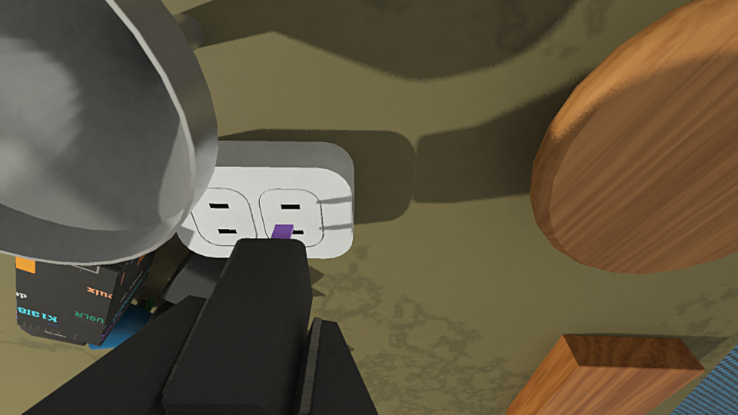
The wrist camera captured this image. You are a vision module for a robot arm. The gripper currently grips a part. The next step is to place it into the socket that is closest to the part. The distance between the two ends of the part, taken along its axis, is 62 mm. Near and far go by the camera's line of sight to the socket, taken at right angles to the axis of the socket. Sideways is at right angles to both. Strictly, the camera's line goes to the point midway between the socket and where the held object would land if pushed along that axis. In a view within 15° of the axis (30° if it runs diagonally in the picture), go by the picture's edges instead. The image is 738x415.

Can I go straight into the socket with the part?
Yes. It's lined up and straight, so push it straight in.
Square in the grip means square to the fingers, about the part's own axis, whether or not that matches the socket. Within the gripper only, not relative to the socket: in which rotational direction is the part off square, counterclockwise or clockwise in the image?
Counterclockwise
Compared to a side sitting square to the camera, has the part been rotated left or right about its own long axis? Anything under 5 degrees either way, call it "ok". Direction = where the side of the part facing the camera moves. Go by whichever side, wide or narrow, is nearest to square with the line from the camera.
Left
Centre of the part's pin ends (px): (287, 238)
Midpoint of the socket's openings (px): (292, 219)
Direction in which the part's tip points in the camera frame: [0.00, -0.61, 0.79]
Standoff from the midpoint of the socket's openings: 10.5 mm
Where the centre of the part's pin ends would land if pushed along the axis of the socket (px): (292, 220)
